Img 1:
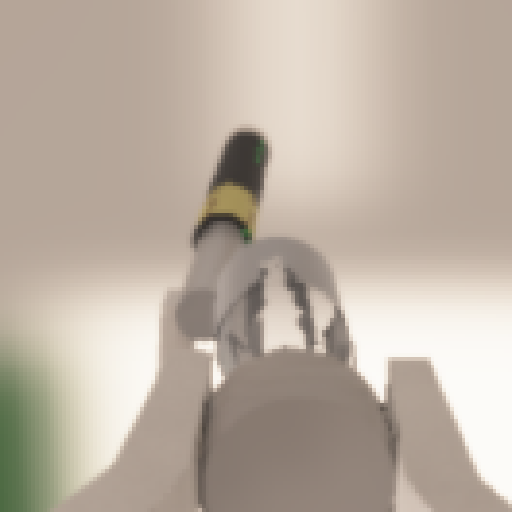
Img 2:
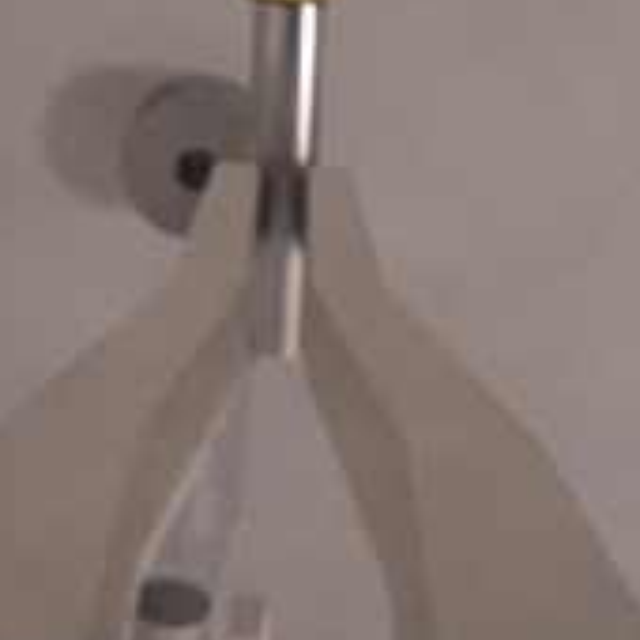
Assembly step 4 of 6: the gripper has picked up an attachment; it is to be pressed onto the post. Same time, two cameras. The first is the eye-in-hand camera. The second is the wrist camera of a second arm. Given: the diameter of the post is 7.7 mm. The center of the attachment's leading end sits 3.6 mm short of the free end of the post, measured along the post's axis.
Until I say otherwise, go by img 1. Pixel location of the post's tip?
(203, 316)
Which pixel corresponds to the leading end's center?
(276, 294)
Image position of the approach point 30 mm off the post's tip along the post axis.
(182, 394)
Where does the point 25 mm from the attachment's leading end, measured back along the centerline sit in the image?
(283, 354)
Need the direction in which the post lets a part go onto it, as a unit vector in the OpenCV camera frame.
[0.01, -0.31, 0.95]
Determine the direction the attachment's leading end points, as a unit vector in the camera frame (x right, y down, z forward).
[-0.05, -0.30, 0.95]
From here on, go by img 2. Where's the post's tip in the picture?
(276, 342)
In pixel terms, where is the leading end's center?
(191, 348)
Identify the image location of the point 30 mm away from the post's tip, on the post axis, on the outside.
(266, 556)
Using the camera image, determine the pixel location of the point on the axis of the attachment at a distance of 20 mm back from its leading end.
(180, 488)
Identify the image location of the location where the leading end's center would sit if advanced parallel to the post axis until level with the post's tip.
(191, 321)
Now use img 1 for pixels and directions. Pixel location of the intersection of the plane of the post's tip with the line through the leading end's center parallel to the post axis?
(277, 287)
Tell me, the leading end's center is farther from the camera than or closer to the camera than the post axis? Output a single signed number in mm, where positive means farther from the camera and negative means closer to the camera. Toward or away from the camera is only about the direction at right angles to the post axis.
-6.0
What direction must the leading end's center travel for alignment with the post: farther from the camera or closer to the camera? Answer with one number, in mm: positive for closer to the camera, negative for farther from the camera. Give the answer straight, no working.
-6.0
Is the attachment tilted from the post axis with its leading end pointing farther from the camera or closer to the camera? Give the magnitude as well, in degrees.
1.3 degrees farther
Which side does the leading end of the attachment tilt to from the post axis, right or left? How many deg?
3.2 degrees left
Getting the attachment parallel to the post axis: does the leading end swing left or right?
Right
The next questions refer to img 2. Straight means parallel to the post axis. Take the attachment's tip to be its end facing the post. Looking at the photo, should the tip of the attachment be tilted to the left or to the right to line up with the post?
To the left.
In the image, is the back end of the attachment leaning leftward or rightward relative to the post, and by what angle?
Leftward, 3.4°
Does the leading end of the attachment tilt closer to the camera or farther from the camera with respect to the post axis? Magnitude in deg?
0.9 degrees closer
